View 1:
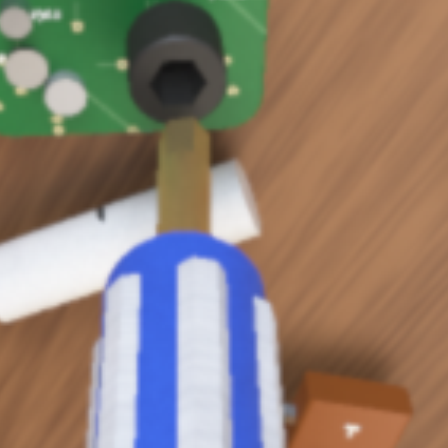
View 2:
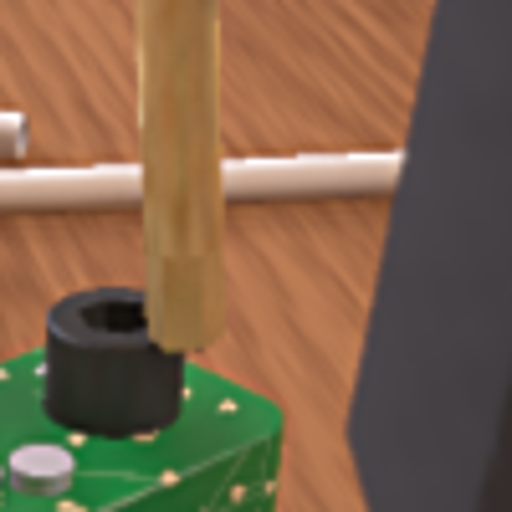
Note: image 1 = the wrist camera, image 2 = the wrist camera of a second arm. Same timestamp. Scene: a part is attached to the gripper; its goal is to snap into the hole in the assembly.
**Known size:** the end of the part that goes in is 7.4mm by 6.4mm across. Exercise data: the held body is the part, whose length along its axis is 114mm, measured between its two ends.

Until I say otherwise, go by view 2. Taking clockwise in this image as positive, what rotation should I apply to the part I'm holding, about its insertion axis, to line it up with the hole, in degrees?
+10°

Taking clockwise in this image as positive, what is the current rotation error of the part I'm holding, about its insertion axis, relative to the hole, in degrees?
-10°

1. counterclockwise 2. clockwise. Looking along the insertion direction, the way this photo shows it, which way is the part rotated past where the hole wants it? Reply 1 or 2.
1

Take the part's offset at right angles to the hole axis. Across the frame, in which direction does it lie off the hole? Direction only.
right

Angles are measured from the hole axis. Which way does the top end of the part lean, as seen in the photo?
Left

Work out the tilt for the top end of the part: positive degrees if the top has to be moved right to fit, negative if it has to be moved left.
+6°

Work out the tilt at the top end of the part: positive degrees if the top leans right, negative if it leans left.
-6°

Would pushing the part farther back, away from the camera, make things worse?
No

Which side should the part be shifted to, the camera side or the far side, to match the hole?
The far side, 5.1 mm.
